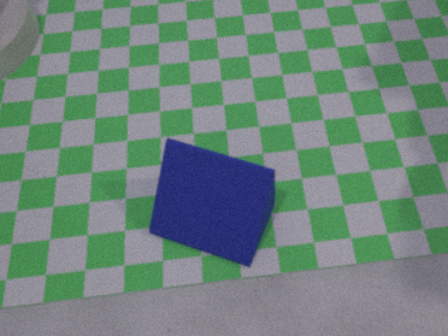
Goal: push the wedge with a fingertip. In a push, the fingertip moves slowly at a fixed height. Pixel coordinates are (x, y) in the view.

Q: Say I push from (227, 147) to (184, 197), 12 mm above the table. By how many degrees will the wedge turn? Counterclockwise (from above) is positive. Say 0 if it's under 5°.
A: 39
